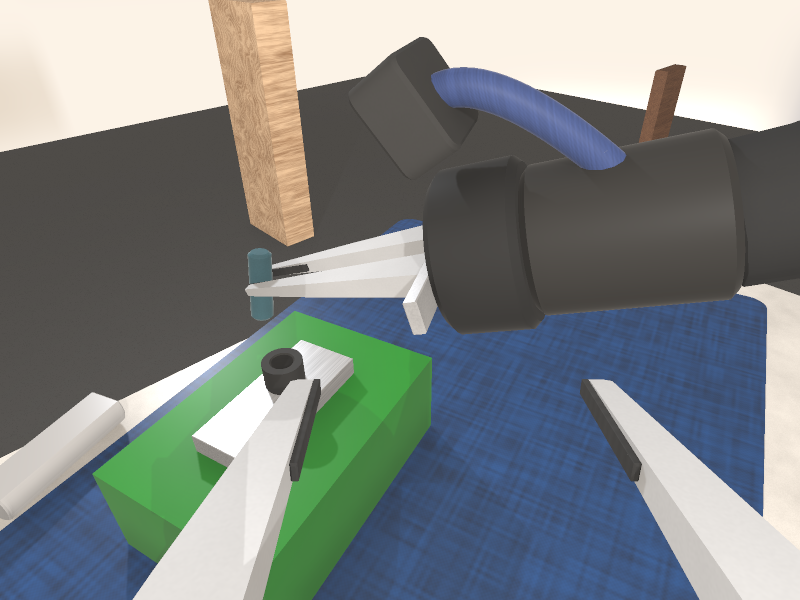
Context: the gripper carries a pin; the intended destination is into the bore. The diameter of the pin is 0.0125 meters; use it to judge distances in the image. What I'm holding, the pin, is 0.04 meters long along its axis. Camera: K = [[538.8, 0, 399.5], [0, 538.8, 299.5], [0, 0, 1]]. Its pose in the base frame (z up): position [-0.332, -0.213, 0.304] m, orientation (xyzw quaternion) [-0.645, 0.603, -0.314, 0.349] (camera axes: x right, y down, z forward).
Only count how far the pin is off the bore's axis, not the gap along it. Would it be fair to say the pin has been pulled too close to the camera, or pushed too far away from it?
pushed
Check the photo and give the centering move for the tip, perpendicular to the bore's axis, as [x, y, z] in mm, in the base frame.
[-1.8, -7.3, 0.0]
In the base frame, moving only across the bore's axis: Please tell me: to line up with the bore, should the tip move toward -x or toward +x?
-x
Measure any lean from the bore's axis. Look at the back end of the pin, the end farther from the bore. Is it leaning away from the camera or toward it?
Away
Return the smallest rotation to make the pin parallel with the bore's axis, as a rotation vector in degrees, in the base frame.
[-5, -6, 0]
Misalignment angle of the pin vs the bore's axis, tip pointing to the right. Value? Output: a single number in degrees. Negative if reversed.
-7
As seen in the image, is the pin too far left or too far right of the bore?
Too far left
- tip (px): [262, 316]
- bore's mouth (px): [281, 360]
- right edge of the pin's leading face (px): [270, 316]
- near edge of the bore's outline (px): [283, 367]
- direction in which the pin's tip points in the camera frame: [-0.08, 0.88, 0.47]
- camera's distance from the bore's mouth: 33.2 cm
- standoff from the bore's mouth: 31 mm
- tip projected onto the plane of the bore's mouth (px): [270, 358]
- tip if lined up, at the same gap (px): [274, 319]
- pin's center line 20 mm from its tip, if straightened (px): [256, 287]
